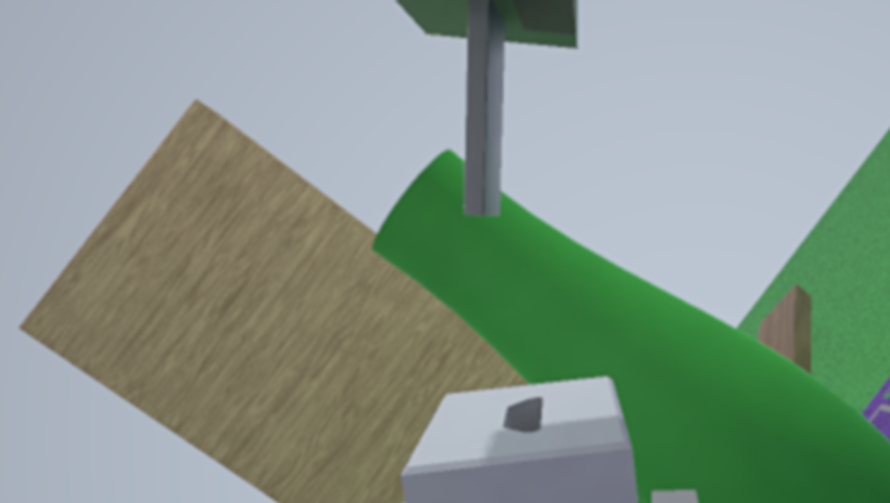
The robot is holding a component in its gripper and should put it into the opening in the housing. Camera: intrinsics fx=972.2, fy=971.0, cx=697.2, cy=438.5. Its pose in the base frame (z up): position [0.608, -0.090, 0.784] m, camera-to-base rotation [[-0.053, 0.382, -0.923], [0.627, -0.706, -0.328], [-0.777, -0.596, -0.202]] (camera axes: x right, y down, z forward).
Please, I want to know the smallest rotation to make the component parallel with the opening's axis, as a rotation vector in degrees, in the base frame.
[9, 3, -1]

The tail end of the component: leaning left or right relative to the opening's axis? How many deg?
right, 9°

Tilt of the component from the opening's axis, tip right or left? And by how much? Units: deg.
left, 9°

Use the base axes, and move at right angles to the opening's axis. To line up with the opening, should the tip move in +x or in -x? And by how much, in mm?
-x, 3.4 mm

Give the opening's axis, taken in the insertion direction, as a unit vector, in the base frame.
[0.13, -0.71, -0.69]

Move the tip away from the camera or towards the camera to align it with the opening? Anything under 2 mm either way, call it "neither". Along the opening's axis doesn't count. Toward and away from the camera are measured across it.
away

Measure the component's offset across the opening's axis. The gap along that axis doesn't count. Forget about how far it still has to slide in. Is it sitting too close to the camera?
Yes

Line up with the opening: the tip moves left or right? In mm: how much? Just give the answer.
right, 1.0 mm

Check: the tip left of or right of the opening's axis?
left

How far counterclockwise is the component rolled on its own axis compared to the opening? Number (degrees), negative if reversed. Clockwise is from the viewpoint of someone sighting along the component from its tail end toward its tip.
-2

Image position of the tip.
(481, 215)

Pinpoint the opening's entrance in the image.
(523, 414)

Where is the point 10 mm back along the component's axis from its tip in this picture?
(485, 56)

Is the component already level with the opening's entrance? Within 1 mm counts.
no

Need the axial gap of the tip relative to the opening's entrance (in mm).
14.5 mm

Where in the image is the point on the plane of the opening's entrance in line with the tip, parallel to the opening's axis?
(510, 426)

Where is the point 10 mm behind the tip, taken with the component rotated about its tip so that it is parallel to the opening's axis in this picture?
(459, 55)
